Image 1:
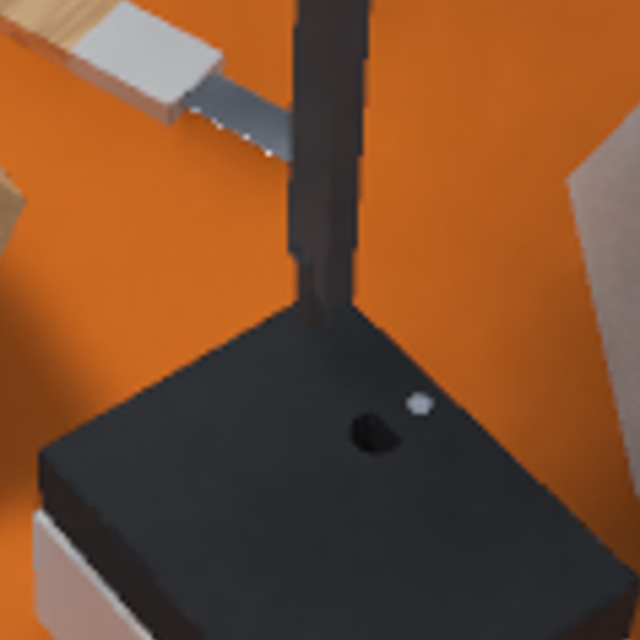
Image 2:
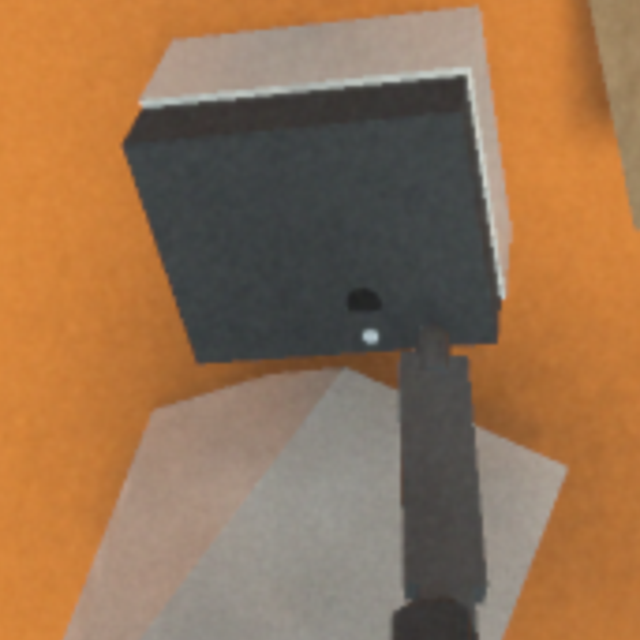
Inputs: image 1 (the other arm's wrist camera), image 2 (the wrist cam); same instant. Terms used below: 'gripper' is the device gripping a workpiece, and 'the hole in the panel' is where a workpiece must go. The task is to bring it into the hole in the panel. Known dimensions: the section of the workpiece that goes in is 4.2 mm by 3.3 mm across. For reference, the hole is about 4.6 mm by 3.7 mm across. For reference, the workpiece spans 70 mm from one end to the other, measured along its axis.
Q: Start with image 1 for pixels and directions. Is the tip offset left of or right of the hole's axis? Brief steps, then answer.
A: Tip at (317, 313), hole at (375, 433)
Gap along the axis ≈ 7.2 mm
Pushed straight in, it lands at (313, 362)
Its miss has a component of 70.0 px left
Scale that way ≈ 11.4 px/mm
Offset = 70.0 / 11.4 = 6.1 mm
So: left
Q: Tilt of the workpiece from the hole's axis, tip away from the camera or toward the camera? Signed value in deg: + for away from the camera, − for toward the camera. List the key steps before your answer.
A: If it were straight, the workpiece would be seen about 39° from end-on
It's seen about 46° from end-on
Its rear end leans 46 - 39 = 7° away from the camera, so its tip points toward the camera
So: -7
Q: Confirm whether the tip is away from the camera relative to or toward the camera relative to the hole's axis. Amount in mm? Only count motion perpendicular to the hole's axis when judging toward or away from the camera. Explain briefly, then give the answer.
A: Image 1: tip at (317, 313), hole at (375, 433)
Image 2: tip at (431, 337), hole at (363, 303)
Let g be the gap along the axis, d the offset away from image 1's camera, and s the offset to the right in image 1
s ≈ -6.1 mm
In image 1 it looks 9.9 mm out along the axis: 0.6 g + 0.8 d + 0.02 s = 9.9
In image 2 it looks 8.9 mm across the axis (right is positive): 0.91 d - 0.41 s = 8.9
Solving: g = 7.3 mm, d = 7.0 mm
So: away, 7.0 mm
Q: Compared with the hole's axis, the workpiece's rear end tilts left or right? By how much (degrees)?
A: left, 2 deg
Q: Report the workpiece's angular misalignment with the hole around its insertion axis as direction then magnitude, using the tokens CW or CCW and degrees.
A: CW 16
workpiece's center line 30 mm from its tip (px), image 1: (329, 51)
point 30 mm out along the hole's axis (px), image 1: (403, 214)
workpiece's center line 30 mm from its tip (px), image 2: (441, 524)
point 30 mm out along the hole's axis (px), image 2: (327, 467)
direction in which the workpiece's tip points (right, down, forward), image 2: [-0.04, -0.66, 0.75]
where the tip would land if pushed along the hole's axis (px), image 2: (437, 301)
